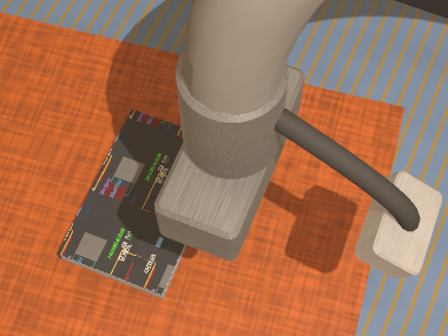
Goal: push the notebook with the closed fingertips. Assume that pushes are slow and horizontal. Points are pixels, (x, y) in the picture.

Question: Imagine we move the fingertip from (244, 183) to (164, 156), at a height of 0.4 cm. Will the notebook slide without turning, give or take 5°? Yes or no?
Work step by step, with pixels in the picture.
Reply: In the picture, it goes mostly left.
The center of mass is at (146, 199).
The push's line passes above the center of mass.
Pushing left, above the center of mass, turns it counterclockwise.
Answer: No
